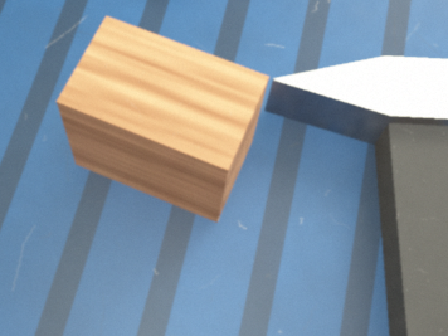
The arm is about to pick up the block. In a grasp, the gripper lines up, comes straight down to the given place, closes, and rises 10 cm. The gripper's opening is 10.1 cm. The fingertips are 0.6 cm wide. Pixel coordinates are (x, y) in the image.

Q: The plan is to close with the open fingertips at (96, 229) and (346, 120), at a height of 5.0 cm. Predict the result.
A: It slips out as the fingers close.
